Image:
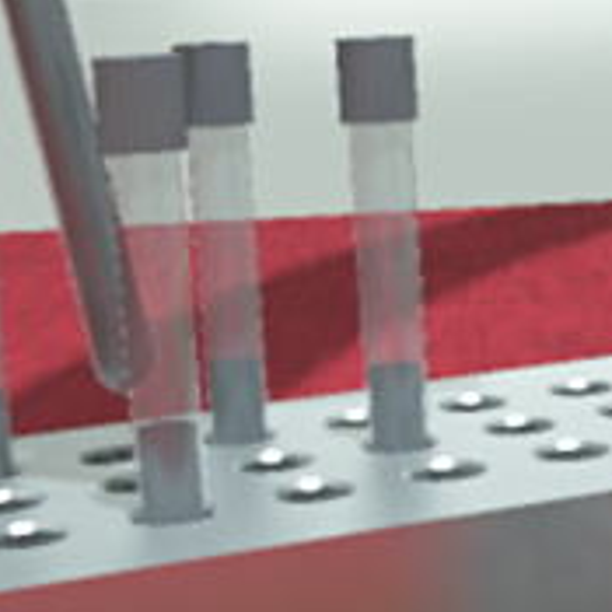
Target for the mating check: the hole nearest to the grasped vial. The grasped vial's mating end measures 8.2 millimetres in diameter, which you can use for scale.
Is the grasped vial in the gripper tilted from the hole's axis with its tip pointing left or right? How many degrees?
9° right
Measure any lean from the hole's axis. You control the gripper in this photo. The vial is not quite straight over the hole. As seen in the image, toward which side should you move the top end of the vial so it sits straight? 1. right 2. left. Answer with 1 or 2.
1
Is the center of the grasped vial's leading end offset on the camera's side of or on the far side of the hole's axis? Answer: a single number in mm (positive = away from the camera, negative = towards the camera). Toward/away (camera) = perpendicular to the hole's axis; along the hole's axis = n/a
0.1
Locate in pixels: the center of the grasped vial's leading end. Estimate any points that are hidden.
[134, 391]
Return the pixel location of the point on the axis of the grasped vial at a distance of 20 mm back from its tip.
[95, 237]
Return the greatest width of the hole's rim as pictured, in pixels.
77
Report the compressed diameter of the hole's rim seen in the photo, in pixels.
18
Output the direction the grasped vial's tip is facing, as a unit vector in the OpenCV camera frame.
[0.21, 0.96, 0.18]
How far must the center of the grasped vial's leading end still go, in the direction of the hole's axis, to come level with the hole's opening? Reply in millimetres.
11.7 mm
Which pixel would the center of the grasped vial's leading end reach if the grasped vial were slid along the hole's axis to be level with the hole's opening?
[142, 481]
